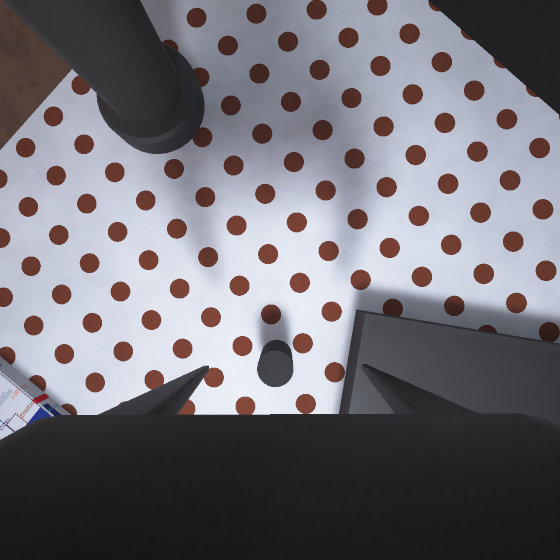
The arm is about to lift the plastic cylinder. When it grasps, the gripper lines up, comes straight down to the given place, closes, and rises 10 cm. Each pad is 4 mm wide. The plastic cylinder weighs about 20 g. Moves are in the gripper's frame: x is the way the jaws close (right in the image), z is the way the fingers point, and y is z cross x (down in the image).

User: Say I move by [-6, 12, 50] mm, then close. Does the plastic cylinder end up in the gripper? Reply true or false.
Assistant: true

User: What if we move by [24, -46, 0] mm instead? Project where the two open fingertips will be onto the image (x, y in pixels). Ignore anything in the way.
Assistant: [243, 300] and [396, 298]

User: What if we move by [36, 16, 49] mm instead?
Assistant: [266, 364] and [384, 363]

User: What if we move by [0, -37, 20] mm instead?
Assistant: [216, 311] and [352, 309]

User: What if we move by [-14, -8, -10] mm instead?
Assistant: [183, 361] and [345, 360]
